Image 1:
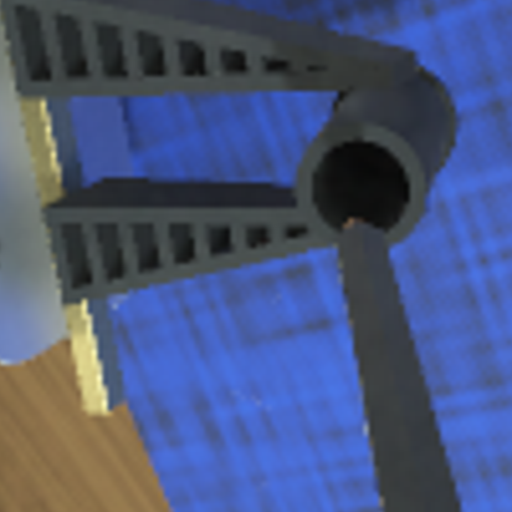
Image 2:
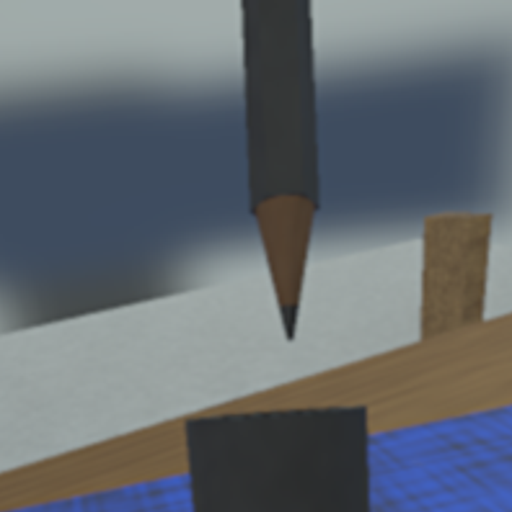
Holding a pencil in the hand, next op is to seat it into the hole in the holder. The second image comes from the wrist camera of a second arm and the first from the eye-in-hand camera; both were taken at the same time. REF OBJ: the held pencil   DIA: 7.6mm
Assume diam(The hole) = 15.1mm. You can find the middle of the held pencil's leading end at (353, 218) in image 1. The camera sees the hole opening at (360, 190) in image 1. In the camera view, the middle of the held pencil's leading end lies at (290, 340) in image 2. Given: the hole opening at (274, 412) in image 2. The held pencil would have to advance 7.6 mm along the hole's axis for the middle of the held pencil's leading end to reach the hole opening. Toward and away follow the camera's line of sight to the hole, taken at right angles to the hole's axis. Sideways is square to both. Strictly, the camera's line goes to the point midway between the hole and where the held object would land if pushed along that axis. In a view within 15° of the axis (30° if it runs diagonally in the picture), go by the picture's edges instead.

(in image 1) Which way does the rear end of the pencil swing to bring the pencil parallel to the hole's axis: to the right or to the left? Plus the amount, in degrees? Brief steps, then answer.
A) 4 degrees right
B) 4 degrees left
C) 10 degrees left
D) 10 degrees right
Leading end at (353, 218)
50 mm back along its center line: (381, 339)
If it were straight, that would be at (293, 338)
The difference has a component of 78.3 px to the right
At about 8.74 px/mm, that's 78.3 / 8.74 = 9.0 mm
Its rear end leans asin(9.0 / 50) = 10° that way, so its leading end points to the left
Answer: C

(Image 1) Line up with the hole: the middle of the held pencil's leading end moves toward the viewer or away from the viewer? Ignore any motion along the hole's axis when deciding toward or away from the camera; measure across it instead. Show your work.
Image 1: leading end at (353, 218), hole at (360, 190)
Image 2: leading end at (290, 340), hole at (274, 412)
Let g be the gap along the axis, d the offset away from image 1's camera, and s the offset to the right in image 1
s ≈ 1.0 mm
In image 1 it looks 4.0 mm out along the axis: 0.29 g + 0.96 d - 0.01 s = 4.0
In image 2 it looks 7.6 mm out along the axis: 1.0 g - 0.01 d + 0.02 s = 7.6
Solving: g = 7.6 mm, d = 1.9 mm
Answer: toward
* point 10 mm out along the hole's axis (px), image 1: (351, 207)
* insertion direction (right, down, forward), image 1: [0.12, -0.48, 0.87]
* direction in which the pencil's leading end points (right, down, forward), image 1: [-0.08, -0.48, 0.87]
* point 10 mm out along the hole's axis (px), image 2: (268, 319)
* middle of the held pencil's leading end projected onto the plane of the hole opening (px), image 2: (294, 411)
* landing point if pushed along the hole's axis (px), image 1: (360, 204)

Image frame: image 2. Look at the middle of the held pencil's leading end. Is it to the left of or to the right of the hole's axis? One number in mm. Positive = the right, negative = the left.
2.2

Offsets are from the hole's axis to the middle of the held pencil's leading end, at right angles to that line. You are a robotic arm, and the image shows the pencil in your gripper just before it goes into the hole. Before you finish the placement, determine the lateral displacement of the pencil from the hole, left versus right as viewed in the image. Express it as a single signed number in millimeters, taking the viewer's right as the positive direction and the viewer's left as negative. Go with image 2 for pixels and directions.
+2.2 mm
